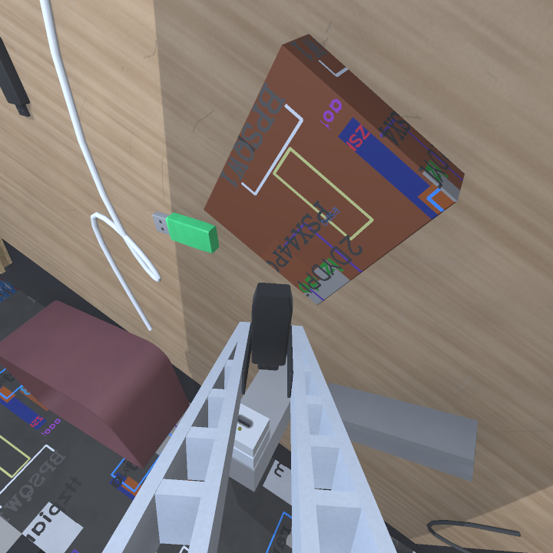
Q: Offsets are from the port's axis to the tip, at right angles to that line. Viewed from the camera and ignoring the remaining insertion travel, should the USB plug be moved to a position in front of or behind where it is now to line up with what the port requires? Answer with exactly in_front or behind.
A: behind
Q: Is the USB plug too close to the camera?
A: Yes.
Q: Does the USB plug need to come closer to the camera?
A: No.
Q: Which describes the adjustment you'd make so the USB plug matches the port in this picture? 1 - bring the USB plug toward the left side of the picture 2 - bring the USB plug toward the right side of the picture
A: 1
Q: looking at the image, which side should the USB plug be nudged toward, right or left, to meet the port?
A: left
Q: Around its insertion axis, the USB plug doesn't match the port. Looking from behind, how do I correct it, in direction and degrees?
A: Clockwise by 25°
